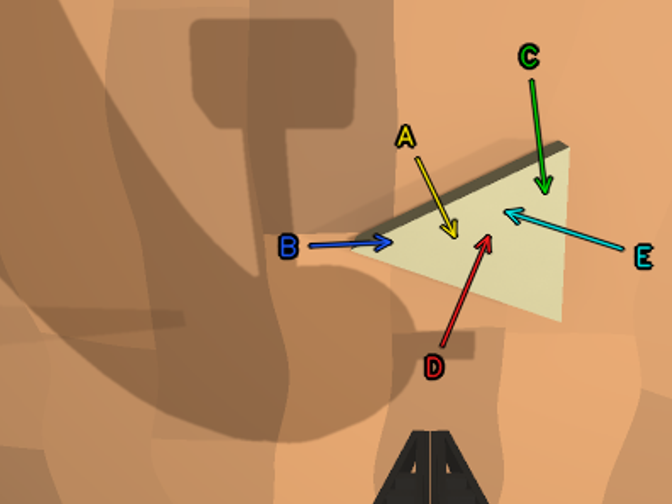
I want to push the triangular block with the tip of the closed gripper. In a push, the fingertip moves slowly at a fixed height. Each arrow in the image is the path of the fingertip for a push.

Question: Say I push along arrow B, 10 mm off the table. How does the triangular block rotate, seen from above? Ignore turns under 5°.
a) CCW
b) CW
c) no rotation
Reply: c
